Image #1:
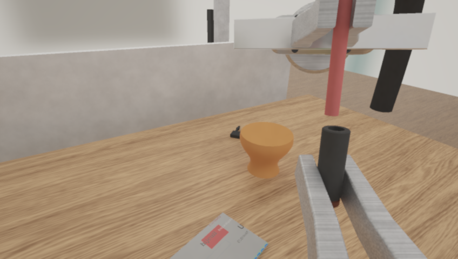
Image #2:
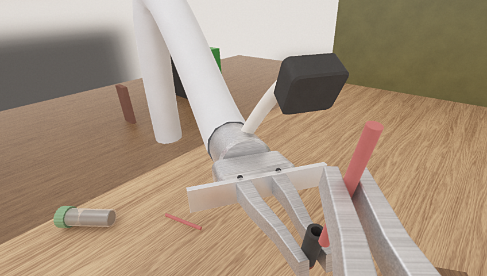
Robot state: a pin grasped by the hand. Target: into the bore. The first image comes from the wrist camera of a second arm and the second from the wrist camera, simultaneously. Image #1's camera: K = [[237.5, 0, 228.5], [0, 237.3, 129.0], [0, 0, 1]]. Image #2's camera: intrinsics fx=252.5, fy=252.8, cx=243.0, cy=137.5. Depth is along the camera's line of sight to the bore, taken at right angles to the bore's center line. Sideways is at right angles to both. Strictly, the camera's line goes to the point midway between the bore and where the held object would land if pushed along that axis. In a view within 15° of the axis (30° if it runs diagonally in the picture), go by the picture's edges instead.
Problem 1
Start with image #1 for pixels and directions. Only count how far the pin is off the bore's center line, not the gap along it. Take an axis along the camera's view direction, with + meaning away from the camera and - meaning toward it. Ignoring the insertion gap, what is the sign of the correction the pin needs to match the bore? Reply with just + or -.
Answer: -
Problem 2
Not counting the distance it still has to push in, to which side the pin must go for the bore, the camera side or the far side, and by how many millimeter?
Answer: To the camera side, 7.4 mm.
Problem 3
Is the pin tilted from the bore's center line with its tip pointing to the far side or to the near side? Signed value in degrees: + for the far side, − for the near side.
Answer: 0
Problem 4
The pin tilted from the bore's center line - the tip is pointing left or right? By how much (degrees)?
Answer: right, 1 deg
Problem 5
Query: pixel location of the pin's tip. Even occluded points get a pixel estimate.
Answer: (331, 114)
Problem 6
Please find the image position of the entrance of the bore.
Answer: (336, 128)
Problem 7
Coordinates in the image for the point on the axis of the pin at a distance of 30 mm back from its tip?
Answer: (340, 31)
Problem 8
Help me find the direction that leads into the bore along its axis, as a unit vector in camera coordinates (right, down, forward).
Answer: [0.00, 0.96, 0.29]
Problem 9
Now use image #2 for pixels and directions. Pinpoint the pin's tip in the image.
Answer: (324, 242)
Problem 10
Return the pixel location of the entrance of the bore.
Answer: (316, 231)
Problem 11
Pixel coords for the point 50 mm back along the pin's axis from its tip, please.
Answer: (358, 163)
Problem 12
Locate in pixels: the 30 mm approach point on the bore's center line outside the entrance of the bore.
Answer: (330, 191)
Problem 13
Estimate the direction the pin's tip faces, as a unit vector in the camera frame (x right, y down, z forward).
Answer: [-0.04, 0.79, 0.61]
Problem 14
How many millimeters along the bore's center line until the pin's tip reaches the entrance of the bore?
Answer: 3.4 mm
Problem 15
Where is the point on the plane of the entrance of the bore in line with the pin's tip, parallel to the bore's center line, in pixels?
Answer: (322, 246)
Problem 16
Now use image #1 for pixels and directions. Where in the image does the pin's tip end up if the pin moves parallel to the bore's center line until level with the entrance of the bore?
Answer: (330, 123)
